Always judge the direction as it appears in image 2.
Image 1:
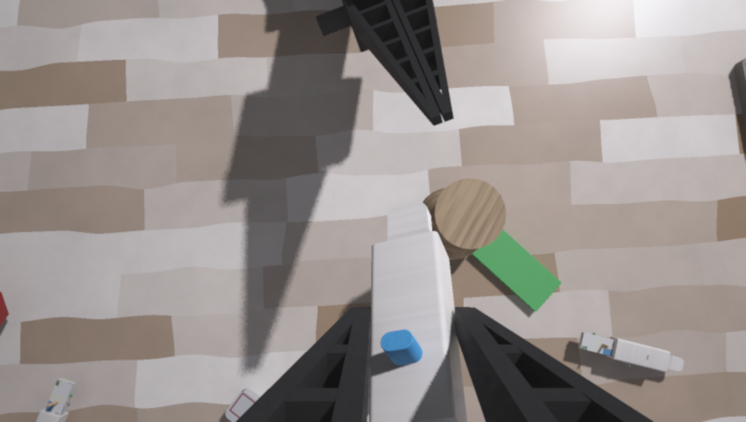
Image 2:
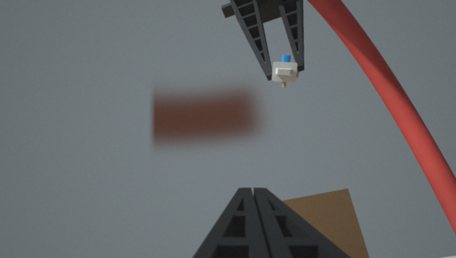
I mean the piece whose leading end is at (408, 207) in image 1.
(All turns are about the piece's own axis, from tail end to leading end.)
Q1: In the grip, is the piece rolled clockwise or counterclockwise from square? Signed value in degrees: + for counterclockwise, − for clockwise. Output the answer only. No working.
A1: -19.9
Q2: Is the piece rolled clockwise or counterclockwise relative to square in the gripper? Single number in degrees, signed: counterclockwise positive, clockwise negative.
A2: -19.9
